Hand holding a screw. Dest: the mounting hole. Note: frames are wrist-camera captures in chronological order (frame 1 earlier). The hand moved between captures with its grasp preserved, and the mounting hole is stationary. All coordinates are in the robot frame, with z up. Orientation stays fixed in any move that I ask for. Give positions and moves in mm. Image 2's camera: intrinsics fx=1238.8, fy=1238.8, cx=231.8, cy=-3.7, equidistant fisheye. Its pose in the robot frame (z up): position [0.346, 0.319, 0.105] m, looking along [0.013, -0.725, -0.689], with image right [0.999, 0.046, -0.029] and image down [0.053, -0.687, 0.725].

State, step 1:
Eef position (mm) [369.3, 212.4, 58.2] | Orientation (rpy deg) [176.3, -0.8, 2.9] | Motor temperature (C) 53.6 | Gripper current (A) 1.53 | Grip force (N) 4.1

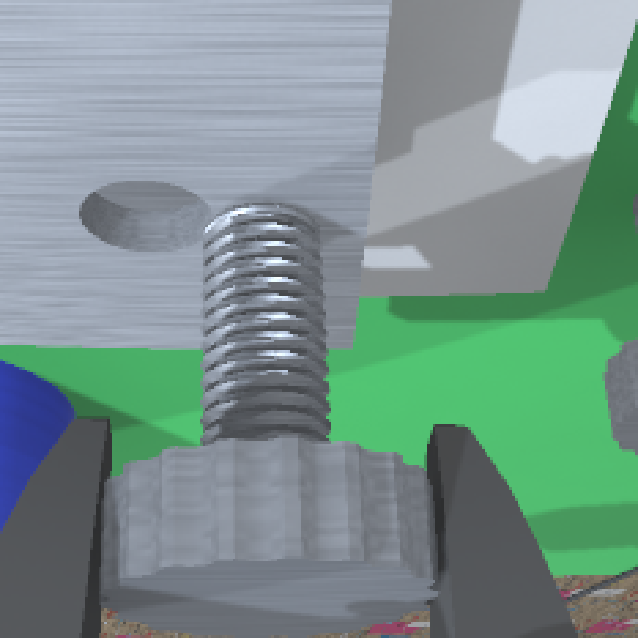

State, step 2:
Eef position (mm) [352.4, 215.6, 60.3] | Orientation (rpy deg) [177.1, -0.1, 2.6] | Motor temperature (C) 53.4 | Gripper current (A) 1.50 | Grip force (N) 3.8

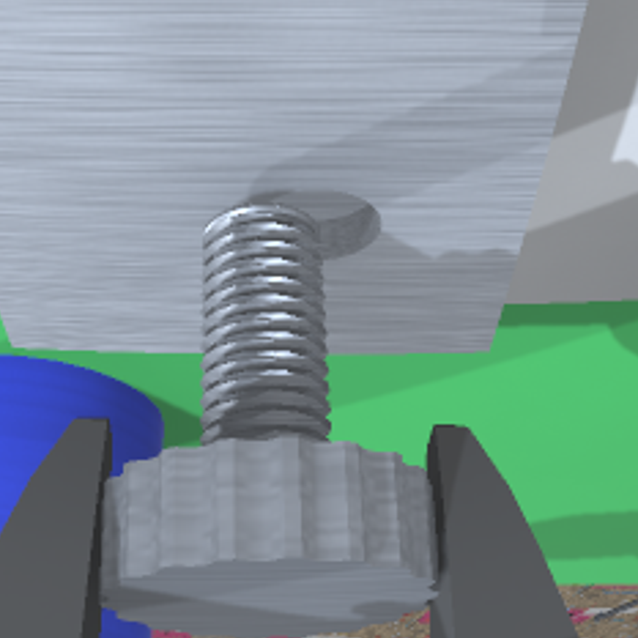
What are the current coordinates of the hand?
[352.4, 215.6, 60.3]
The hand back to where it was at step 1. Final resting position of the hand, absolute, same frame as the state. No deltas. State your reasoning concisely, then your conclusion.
Now at [352.4, 215.6, 60.3]
Move by [16.9, -3.2, -2.1]
x: 352.4 + 16.9 = 369.3
y: 215.6 - 3.2 = 212.4
z: 60.3 - 2.1 = 58.2
So: [369.3, 212.4, 58.2]
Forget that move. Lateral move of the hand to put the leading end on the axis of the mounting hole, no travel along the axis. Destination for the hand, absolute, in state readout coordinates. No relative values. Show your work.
Now at [352.4, 215.6, 60.3]
Move by [5.8, -2.3, 0.0]
x: 352.4 + 5.8 = 358.2
y: 215.6 - 2.3 = 213.3
z: 60.3 + 0.0 = 60.3
So: [358.2, 213.3, 60.3]
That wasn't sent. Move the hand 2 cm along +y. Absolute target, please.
[352.4, 235.6, 60.3]
